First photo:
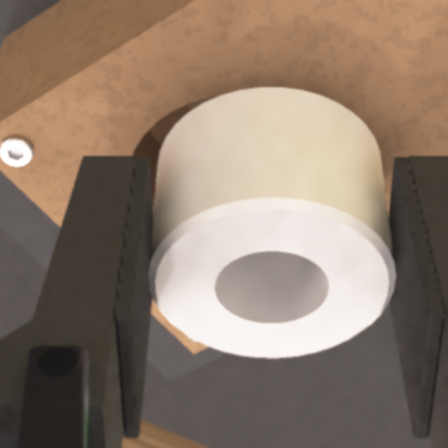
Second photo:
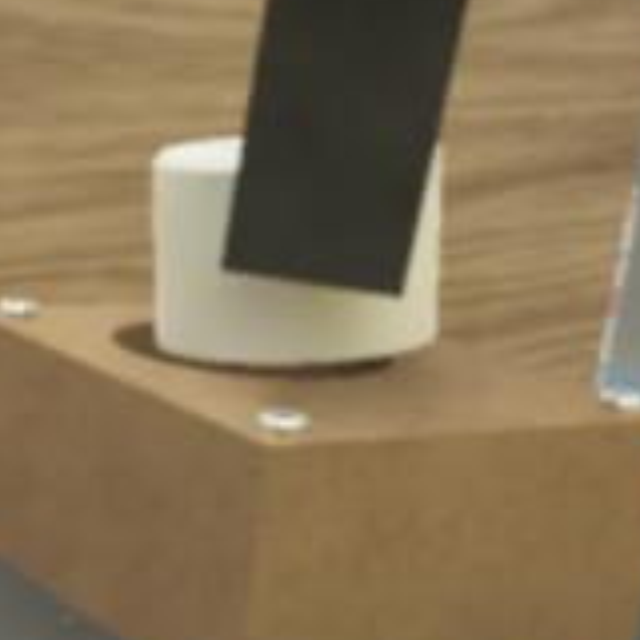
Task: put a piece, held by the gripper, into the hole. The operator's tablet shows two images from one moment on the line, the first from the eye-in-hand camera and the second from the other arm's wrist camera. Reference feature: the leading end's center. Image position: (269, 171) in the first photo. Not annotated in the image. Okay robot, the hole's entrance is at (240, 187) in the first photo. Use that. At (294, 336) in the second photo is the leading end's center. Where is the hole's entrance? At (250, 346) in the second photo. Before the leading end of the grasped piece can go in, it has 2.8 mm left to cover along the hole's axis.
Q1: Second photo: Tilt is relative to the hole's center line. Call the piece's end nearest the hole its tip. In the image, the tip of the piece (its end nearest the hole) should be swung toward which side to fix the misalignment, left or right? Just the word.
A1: left

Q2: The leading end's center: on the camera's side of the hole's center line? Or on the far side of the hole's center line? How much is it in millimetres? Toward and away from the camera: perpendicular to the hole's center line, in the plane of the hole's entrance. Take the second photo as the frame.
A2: Camera's side, 5 mm

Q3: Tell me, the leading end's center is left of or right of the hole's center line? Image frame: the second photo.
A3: Right

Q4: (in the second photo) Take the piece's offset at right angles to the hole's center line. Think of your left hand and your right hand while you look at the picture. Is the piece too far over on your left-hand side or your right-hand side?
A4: It's too far over on the right-hand side.
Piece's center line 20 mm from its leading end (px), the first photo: (271, 266)
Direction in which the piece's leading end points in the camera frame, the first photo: [0.01, -0.68, 0.74]
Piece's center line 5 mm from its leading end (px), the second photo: (294, 298)
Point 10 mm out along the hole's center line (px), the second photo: (259, 272)
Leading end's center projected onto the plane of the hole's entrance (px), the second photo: (291, 357)
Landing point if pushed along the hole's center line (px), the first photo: (269, 161)
